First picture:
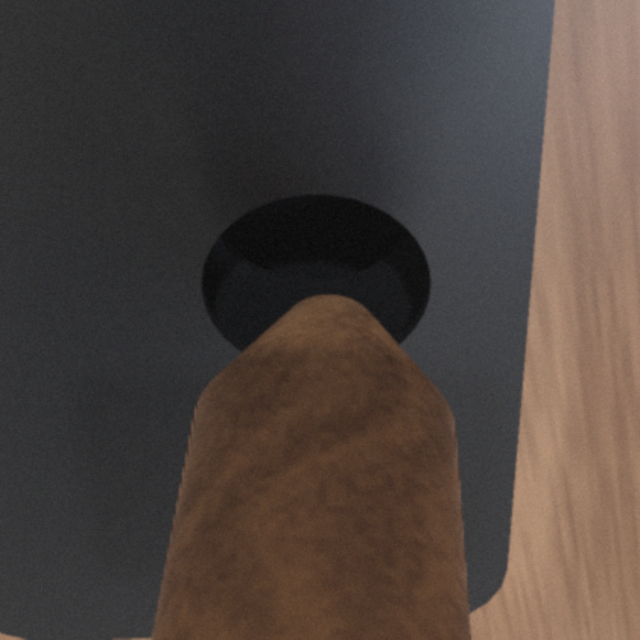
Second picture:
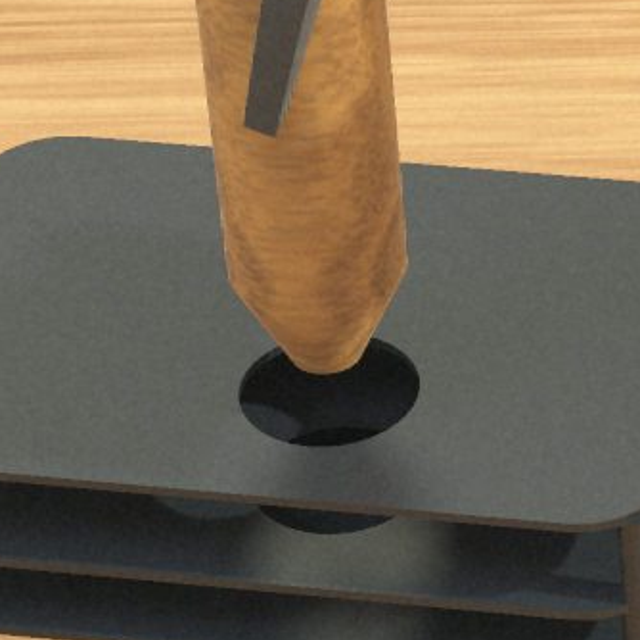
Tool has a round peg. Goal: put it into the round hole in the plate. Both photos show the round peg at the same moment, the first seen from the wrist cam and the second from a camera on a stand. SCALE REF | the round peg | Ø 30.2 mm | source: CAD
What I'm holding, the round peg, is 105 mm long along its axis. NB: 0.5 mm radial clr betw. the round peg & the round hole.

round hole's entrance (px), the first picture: (316, 289)
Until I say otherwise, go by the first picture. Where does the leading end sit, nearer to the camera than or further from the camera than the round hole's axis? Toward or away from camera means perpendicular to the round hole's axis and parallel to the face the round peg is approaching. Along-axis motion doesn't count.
nearer
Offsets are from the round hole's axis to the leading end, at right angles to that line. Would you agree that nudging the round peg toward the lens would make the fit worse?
Yes
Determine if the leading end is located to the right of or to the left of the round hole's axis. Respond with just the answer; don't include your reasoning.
right
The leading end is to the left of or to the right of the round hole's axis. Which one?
right
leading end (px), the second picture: (326, 353)
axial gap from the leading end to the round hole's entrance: 9.1 mm
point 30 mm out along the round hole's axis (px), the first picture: (318, 457)
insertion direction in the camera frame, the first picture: [-0.01, -0.60, 0.80]
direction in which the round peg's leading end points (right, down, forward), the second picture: [0.01, 0.83, 0.56]
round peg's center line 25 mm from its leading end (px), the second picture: (314, 230)
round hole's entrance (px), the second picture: (329, 388)
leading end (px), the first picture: (329, 329)
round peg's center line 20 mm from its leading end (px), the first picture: (322, 449)
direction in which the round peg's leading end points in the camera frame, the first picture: [0.05, -0.61, 0.79]
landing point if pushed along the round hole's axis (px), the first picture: (328, 284)
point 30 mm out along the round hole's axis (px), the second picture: (315, 249)
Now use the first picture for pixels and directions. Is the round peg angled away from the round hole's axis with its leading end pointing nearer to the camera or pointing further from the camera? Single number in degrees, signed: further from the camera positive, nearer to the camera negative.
-1
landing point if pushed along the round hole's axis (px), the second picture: (331, 395)
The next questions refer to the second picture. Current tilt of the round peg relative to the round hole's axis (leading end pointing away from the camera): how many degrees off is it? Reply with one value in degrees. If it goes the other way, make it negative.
-4
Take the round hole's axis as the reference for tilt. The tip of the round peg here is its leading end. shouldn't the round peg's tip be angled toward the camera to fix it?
no
